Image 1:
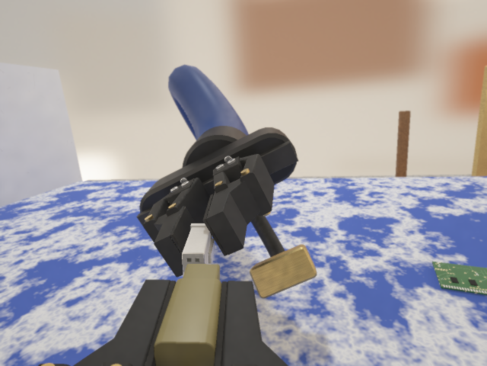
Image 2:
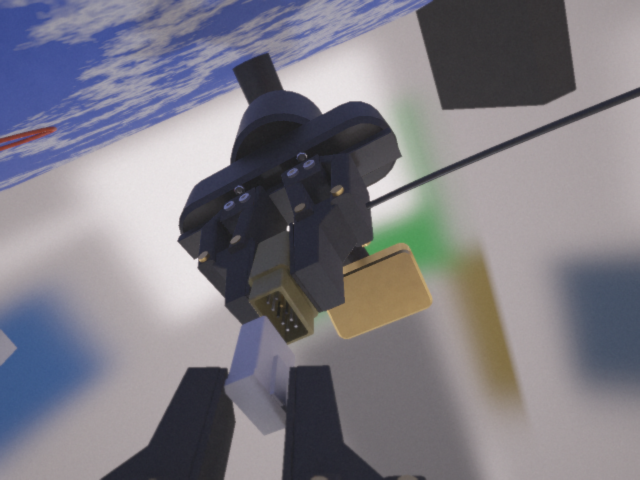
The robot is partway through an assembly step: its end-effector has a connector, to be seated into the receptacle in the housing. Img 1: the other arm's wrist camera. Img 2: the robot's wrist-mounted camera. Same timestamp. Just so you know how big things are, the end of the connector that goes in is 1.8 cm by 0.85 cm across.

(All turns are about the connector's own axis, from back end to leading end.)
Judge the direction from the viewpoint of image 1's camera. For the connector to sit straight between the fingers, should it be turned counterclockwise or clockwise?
Counterclockwise
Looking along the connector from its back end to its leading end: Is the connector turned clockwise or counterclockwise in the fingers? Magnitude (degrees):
27.2° counterclockwise
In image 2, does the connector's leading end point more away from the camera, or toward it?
Away
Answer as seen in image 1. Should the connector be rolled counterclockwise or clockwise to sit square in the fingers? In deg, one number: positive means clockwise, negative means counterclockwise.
-27.2
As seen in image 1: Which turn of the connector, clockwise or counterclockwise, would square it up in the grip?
Counterclockwise
